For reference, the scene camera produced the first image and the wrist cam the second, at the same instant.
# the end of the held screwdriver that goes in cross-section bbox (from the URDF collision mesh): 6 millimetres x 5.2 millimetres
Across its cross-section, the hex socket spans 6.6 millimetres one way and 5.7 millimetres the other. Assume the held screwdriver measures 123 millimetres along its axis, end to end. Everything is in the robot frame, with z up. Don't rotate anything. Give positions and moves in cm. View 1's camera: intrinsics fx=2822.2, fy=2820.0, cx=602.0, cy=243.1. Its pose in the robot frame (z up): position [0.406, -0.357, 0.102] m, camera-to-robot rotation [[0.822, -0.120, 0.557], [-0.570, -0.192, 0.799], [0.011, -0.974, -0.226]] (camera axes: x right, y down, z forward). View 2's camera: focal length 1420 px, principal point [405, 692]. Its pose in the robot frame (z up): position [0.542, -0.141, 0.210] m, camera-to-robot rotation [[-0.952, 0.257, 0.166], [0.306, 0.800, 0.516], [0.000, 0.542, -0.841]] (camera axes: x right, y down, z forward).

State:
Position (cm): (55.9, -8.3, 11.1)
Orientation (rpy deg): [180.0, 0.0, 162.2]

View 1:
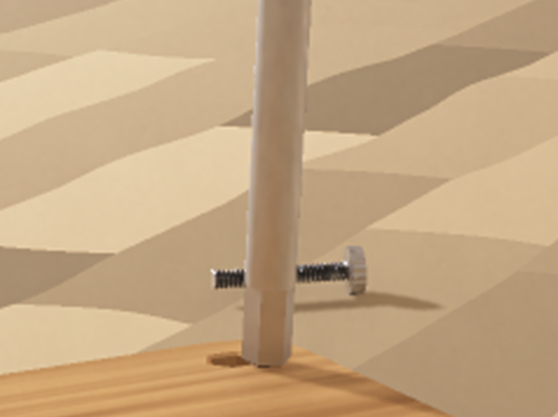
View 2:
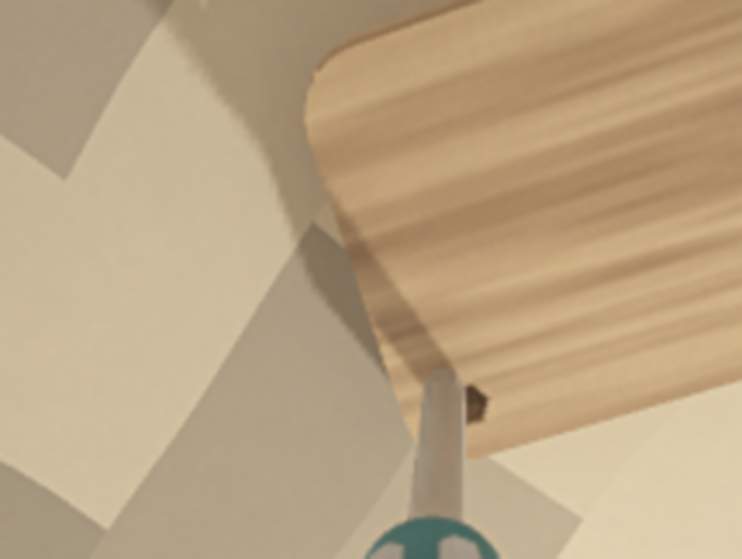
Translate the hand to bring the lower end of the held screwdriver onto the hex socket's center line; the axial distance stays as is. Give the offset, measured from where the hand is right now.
(-0.2, 0.4, 0.0)
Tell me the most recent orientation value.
[180.0, 0.0, 162.2]
